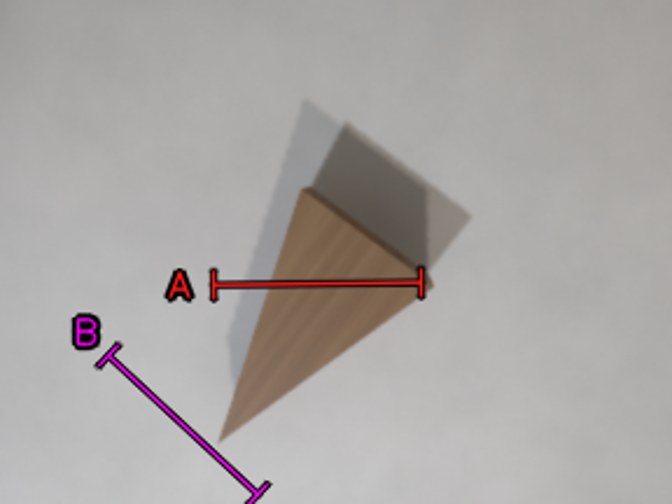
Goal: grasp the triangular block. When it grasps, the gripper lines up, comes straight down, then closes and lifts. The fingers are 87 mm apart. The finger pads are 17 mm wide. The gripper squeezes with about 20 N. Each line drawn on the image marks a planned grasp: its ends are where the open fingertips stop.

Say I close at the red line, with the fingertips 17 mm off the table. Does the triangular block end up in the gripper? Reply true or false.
false
